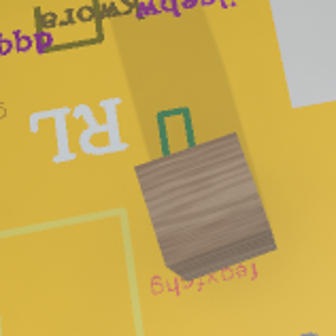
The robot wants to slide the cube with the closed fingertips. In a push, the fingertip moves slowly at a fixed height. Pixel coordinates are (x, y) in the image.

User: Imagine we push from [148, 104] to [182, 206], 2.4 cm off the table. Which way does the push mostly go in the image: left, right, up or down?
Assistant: down

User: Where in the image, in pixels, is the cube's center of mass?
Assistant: [210, 210]

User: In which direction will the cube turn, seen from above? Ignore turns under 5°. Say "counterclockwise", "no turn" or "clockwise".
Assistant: counterclockwise
